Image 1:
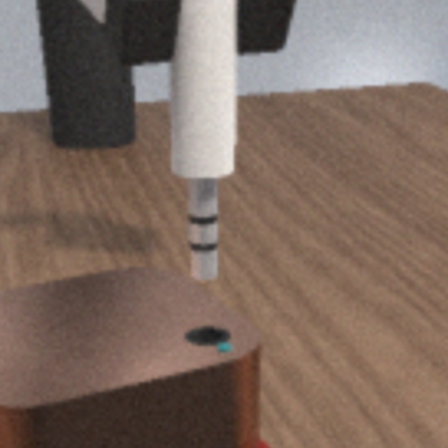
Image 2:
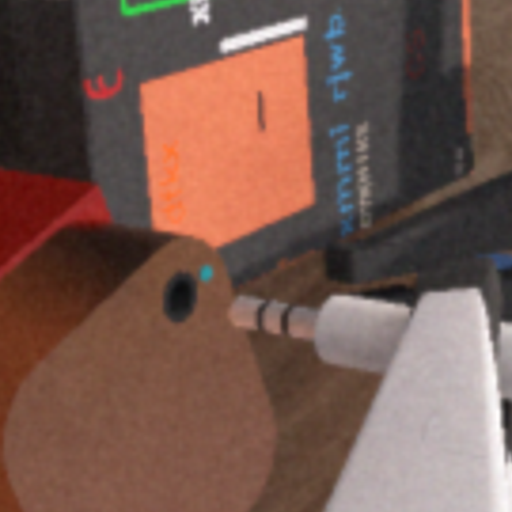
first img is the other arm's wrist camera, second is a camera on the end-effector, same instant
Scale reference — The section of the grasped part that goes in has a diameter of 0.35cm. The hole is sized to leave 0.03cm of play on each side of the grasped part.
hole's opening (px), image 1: (208, 336)
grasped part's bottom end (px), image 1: (204, 279)
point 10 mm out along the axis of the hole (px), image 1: (207, 265)
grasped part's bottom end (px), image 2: (236, 310)
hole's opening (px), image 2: (180, 296)
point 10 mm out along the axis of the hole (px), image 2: (246, 309)
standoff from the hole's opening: 8 mm
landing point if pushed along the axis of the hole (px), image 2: (181, 299)
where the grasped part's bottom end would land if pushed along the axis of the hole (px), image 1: (204, 337)
